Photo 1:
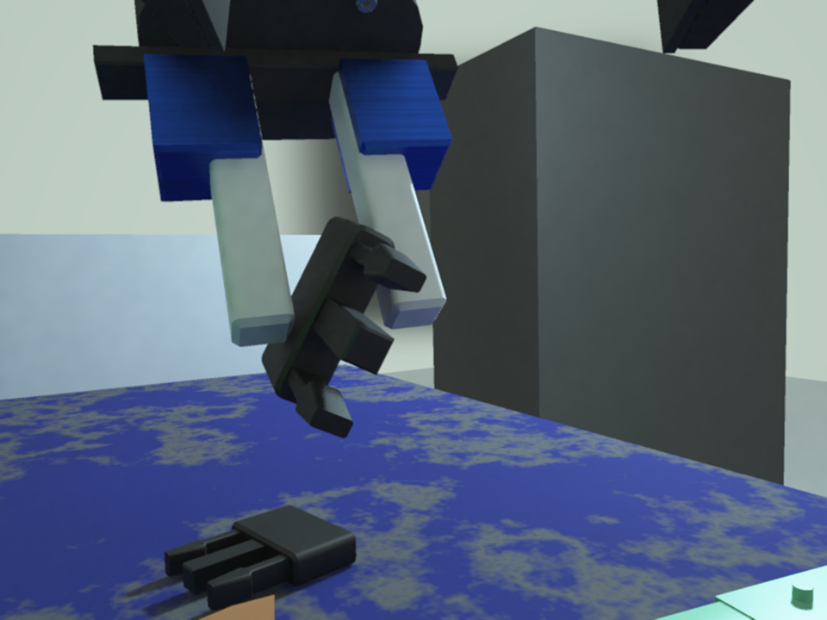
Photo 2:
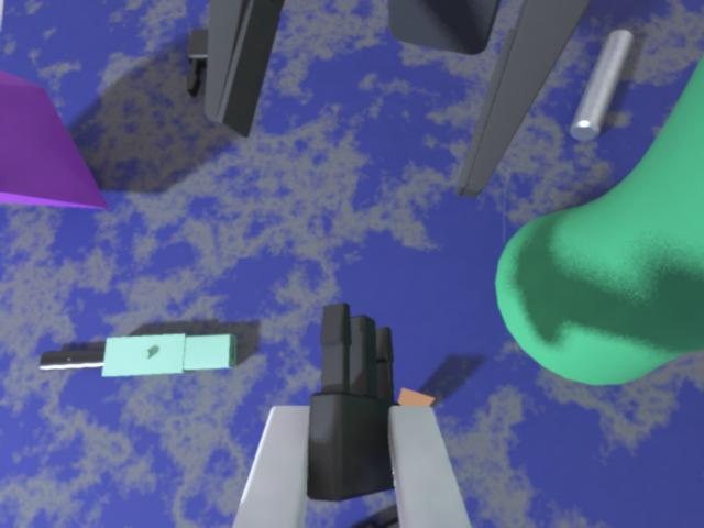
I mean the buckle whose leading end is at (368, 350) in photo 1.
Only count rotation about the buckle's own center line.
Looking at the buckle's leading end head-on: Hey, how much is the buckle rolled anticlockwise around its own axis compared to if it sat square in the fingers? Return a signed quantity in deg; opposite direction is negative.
-30

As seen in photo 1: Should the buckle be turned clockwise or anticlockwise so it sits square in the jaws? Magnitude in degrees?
30 degrees anticlockwise

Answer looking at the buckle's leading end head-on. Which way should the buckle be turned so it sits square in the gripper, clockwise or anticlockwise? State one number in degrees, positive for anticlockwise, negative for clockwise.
30

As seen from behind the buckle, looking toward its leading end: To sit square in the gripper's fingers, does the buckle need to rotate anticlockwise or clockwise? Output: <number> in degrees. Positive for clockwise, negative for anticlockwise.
30
